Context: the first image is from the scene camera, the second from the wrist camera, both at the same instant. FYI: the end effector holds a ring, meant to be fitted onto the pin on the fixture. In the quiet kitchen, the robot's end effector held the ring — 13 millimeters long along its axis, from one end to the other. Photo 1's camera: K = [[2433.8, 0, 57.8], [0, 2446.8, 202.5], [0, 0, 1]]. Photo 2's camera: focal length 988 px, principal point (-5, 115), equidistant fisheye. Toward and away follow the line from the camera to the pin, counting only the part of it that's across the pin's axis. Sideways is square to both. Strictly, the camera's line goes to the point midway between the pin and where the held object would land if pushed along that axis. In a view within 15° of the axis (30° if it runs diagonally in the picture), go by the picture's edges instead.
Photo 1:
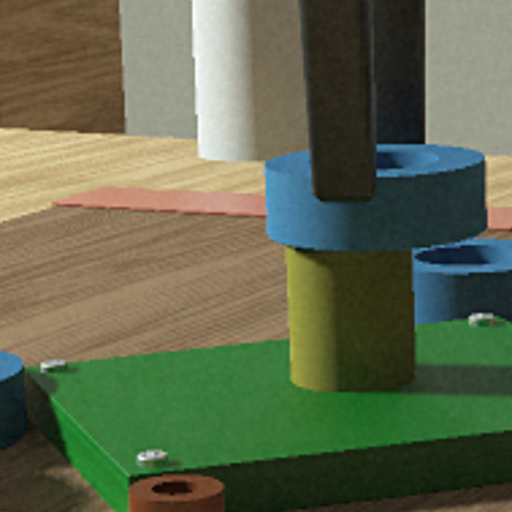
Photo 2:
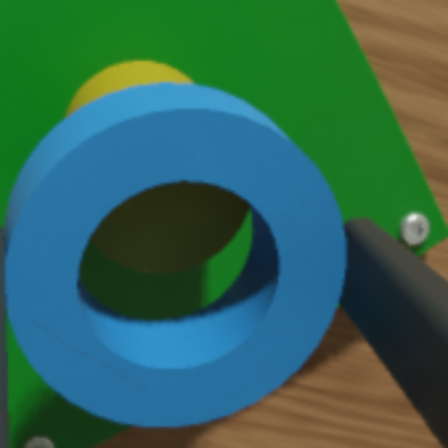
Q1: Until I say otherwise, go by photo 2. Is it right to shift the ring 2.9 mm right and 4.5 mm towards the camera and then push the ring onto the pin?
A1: Yes. It's already straight, so go ahead.
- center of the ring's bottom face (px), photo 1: (376, 231)
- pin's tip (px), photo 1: (348, 243)
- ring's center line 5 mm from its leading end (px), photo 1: (375, 203)
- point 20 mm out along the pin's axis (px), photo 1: (344, 132)
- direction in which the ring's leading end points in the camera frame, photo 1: [0.06, 0.99, 0.16]
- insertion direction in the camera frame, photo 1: [0.06, 0.99, 0.16]
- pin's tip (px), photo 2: (165, 190)
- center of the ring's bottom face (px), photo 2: (162, 236)
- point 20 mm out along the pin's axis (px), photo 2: (196, 251)
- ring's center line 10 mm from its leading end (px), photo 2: (175, 269)
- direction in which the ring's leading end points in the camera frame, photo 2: [0.00, -0.25, 0.97]
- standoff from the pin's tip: 2.3 mm
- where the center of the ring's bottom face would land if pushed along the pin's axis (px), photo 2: (159, 230)
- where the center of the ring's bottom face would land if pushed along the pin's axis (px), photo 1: (377, 243)
